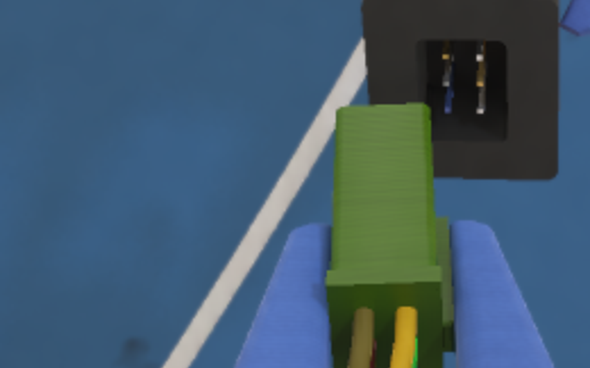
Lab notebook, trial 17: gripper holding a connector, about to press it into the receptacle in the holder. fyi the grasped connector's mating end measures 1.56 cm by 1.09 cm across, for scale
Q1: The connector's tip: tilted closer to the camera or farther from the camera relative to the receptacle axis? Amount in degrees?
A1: 1° closer
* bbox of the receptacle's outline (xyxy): [414, 39, 508, 142]
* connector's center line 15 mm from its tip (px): (385, 248)
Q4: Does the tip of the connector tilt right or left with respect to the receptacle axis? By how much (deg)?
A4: 7° left
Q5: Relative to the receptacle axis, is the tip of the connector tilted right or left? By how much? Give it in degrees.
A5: 7° left
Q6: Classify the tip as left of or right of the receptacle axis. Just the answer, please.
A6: left
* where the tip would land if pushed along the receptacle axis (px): (394, 94)
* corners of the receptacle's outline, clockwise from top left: (414, 39), (506, 40), (508, 142), (420, 140)
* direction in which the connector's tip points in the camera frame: [-0.03, -0.54, 0.84]
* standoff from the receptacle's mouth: 11 mm
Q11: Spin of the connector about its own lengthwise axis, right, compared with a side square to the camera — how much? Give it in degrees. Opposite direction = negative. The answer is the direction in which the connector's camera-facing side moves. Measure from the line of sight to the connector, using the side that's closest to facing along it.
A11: -2
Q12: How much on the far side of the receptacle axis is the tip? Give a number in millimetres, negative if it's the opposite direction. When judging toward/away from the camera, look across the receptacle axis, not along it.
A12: 2
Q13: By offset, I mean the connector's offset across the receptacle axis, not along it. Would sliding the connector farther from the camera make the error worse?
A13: Yes
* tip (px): (384, 153)
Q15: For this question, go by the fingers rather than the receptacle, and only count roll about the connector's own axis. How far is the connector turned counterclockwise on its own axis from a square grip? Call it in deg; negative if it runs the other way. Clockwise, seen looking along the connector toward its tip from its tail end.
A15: 1
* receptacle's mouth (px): (462, 91)
